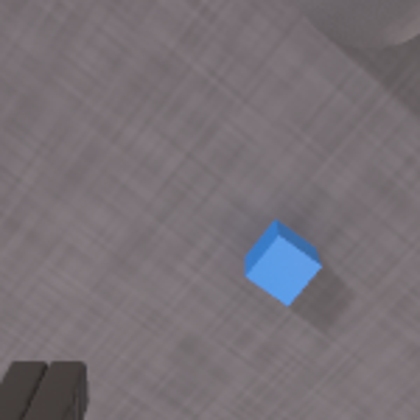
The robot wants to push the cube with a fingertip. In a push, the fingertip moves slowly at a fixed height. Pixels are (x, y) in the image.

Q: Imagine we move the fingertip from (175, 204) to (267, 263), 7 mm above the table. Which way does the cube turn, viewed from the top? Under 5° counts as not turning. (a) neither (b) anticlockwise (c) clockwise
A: b
